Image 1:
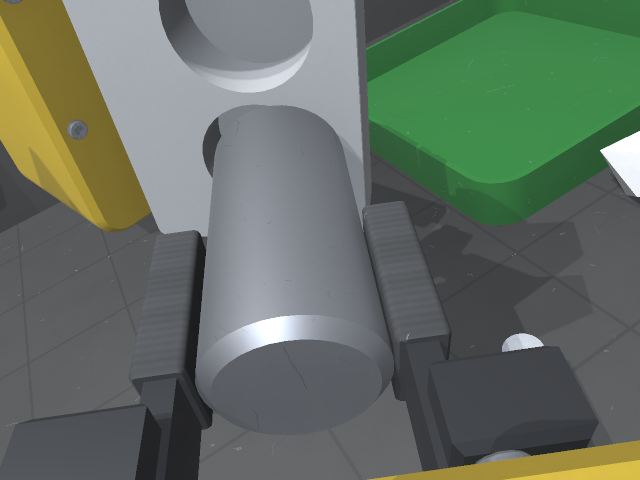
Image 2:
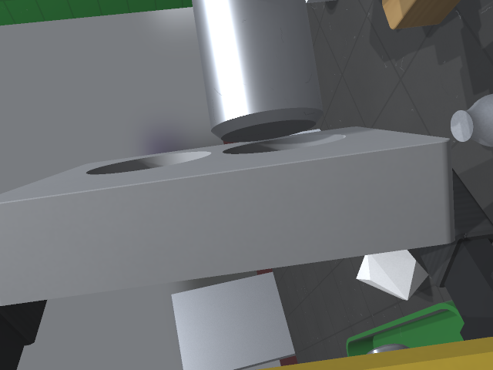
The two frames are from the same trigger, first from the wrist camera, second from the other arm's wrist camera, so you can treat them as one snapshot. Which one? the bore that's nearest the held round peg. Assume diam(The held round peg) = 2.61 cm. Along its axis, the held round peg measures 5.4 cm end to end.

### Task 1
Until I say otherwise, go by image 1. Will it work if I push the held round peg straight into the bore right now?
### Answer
Not yet. Tilt the held round peg's back end 11.9 degrees left and 6.2 degrees farther from the camera, pivoting on its tip. Shift the held round peg 2.7 mm left and 4.2 mm farther from the camera. Then slide it straight in.
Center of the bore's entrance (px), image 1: [265, 162]
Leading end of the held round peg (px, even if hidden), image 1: [279, 158]
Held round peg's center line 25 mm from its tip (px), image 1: [286, 240]
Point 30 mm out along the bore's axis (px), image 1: [229, 263]
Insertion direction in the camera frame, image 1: [0.13, -0.70, 0.71]
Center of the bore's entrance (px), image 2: [283, 143]
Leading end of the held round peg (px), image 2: [268, 132]
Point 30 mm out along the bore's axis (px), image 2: [266, 0]
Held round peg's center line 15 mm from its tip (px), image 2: [258, 68]
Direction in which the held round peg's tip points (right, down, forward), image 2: [0.15, 0.99, -0.04]
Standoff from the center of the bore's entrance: 2.7 mm
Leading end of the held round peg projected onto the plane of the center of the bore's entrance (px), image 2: [269, 143]
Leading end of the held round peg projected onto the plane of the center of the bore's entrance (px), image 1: [282, 151]

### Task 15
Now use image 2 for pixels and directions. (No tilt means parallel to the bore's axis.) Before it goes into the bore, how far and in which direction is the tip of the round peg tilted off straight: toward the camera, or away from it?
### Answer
13.3° toward the camera

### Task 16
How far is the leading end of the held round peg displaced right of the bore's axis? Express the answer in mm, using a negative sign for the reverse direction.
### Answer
-3.0

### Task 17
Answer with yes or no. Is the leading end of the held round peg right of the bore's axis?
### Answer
No
